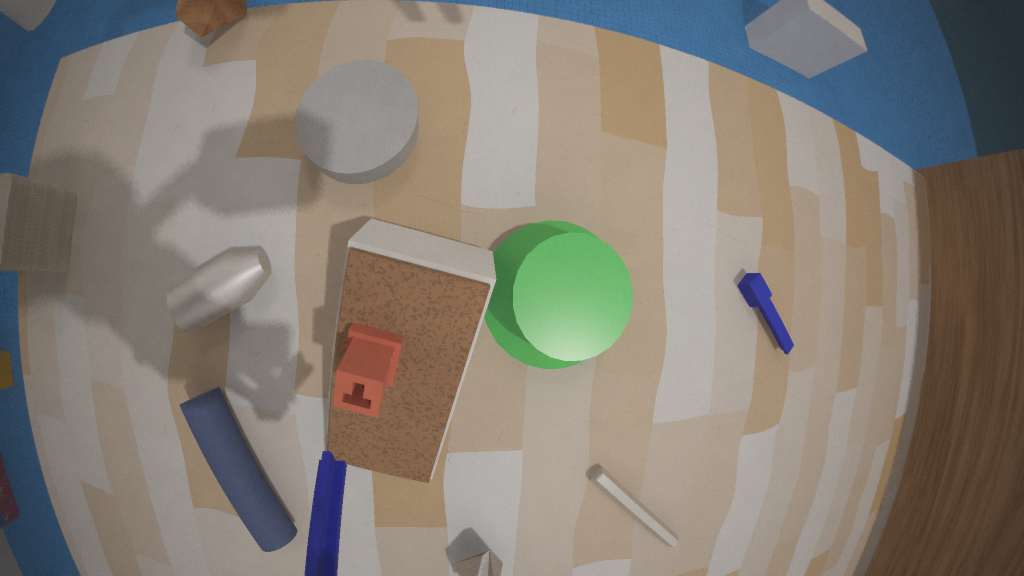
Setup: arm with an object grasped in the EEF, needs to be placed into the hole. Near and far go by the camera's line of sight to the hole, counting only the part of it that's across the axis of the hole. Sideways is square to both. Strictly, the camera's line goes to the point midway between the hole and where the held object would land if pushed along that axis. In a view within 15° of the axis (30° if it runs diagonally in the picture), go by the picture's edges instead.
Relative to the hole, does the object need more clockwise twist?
Yes.
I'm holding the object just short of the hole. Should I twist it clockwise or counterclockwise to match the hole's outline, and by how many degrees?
Clockwise, 16 degrees.
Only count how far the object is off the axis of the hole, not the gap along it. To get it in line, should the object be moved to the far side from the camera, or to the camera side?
To the camera side, 12 mm.
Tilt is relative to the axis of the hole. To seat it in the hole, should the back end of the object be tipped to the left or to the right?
left
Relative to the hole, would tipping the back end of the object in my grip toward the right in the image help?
No
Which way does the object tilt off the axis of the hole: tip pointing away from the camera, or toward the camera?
toward
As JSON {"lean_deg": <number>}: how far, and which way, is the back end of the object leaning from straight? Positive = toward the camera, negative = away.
{"lean_deg": -11}
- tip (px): (330, 458)
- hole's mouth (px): (357, 394)
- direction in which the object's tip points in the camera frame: [-0.13, -0.59, 0.79]
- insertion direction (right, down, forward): [-0.08, -0.39, 0.92]
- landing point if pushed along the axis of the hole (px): (344, 419)
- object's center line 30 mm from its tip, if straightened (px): (302, 544)
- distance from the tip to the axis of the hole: 0.012 m
